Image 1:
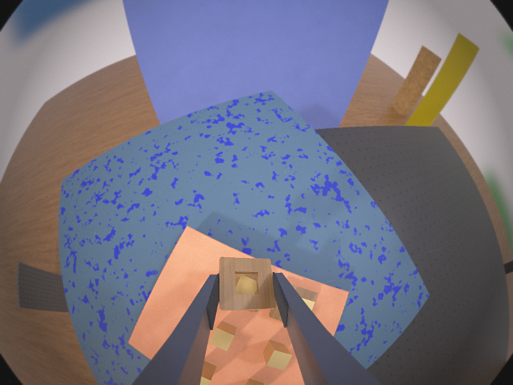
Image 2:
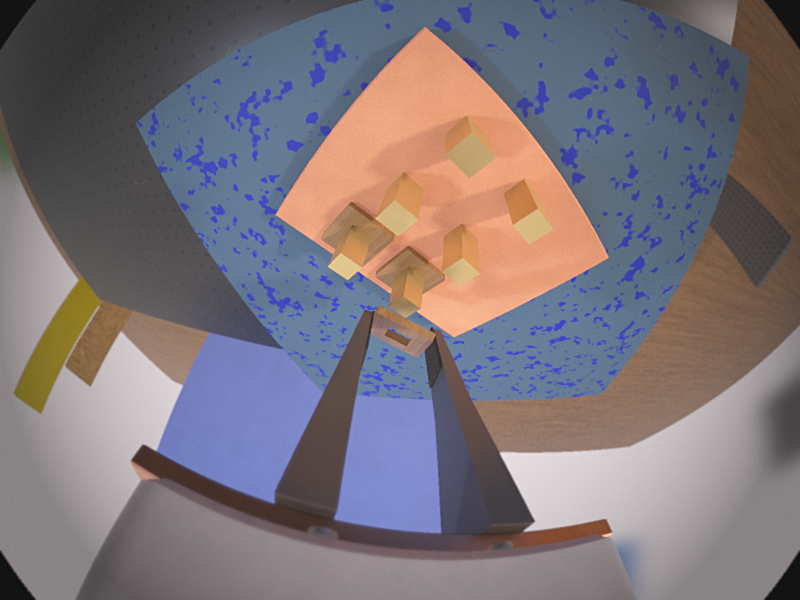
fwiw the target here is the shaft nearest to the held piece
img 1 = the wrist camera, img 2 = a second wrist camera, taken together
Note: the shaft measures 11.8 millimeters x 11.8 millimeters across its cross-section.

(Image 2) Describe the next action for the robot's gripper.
Tilt the held piece's rear end 15.5° right and 11.0° towards the camera, pivoting on its leading end. Twist it 25.9° clockwise, as seen from its rear end. Move the held piece 1.5 mm towards the camera. Then guide it straight on.
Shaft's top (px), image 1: (246, 287)
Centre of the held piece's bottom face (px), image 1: (245, 284)
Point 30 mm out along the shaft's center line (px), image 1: (246, 287)
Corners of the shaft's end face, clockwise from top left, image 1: (241, 274), (259, 282), (251, 299), (233, 291)
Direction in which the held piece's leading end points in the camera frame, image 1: [-0.27, 0.66, 0.70]
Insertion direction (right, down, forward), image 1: [-0.05, 0.48, 0.88]
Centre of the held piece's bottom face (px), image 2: (401, 329)
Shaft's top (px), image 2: (404, 307)
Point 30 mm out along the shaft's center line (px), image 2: (395, 359)
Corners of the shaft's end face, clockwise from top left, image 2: (388, 306), (403, 296), (420, 308), (405, 317)
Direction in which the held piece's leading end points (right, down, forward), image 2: [0.41, -0.78, 0.47]
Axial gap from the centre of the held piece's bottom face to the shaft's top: 12.7 mm
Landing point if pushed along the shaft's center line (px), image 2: (404, 309)
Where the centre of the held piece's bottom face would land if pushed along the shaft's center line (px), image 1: (245, 284)
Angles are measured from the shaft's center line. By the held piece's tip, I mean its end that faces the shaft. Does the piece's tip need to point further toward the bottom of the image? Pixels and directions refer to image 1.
No
